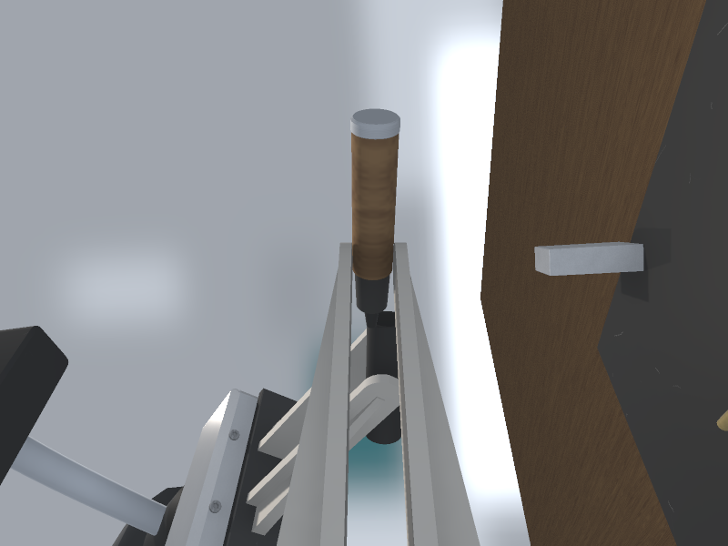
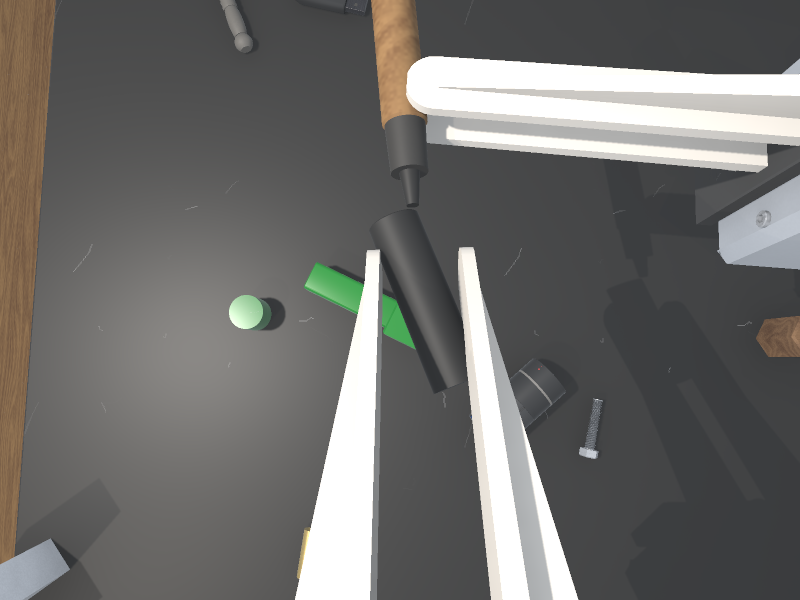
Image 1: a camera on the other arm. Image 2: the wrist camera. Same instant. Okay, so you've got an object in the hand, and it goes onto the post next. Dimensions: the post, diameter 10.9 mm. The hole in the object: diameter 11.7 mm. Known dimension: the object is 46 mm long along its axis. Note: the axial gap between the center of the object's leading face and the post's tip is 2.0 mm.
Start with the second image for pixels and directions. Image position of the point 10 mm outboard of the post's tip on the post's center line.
(416, 242)
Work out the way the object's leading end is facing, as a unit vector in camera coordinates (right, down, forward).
[-0.36, -0.91, 0.19]
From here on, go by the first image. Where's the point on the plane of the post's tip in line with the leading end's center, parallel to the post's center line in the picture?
(387, 314)
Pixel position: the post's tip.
(371, 324)
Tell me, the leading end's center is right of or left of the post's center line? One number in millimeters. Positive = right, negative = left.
5
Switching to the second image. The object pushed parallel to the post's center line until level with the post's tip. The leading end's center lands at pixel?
(392, 214)
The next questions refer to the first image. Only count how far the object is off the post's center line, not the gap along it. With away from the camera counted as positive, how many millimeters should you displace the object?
-5 mm
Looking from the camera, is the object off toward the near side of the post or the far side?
Far side
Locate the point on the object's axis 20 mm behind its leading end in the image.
(385, 370)
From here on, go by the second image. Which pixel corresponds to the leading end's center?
(393, 221)
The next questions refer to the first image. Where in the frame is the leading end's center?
(387, 319)
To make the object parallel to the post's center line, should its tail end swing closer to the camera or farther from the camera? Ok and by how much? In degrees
16° farther
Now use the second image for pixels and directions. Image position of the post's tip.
(412, 205)
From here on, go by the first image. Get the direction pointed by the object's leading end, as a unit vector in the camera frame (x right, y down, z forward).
[0.02, -0.94, -0.34]
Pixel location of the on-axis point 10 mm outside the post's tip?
(370, 346)
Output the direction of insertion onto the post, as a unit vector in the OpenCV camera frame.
[0.01, -0.81, -0.59]
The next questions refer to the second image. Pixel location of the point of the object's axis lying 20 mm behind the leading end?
(421, 290)
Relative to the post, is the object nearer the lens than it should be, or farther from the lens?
Farther
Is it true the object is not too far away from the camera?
No
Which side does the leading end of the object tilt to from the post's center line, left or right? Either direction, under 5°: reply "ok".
Left
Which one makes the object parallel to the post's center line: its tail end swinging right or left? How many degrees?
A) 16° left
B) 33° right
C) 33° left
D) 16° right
A
